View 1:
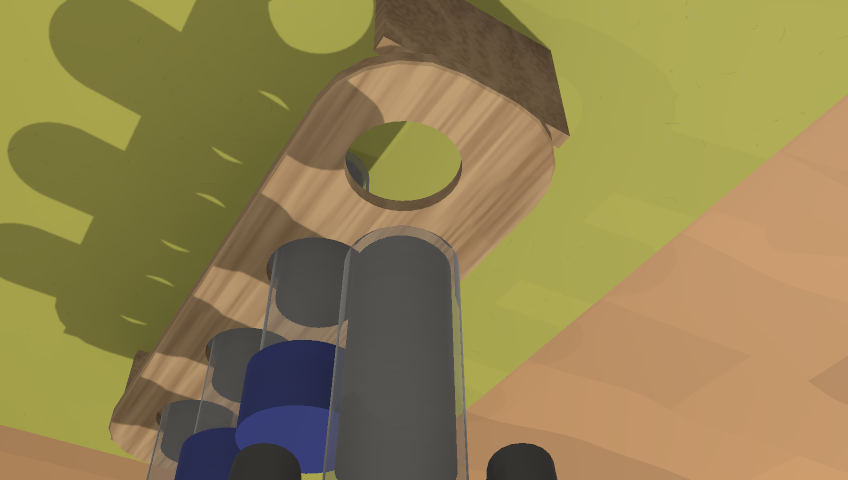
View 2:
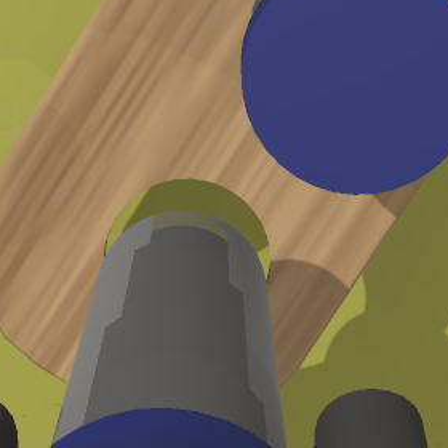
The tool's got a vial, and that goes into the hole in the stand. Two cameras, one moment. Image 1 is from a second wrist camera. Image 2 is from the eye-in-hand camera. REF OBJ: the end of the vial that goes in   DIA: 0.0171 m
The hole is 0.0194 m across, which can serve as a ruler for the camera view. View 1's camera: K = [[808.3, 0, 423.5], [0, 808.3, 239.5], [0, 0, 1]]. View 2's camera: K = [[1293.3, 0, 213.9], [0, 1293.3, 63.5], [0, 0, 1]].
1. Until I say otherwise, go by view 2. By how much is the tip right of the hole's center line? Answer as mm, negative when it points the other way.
0
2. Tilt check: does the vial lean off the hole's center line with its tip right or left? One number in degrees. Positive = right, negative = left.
-1
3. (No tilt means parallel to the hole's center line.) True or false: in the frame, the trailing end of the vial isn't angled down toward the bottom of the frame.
False
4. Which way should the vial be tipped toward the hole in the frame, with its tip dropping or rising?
dropping
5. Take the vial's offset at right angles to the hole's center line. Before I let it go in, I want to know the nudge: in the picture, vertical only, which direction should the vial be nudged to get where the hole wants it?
Down
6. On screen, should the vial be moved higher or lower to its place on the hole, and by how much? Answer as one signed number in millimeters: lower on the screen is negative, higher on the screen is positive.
-2 mm
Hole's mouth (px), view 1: (403,168)
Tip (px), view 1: (402,263)
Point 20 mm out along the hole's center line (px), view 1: (402,257)
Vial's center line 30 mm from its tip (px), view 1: (397,435)
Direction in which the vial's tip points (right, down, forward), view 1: [0.00, -0.68, 0.73]
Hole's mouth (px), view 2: (187,261)
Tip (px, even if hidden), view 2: (181,290)
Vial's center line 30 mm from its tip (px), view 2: (172,417)
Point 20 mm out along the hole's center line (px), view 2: (180,313)
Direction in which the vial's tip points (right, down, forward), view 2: [0.00, -0.16, 0.99]
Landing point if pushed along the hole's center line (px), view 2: (188,242)
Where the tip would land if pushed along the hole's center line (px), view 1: (402,178)
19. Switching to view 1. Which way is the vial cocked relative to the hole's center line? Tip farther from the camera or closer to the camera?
Farther
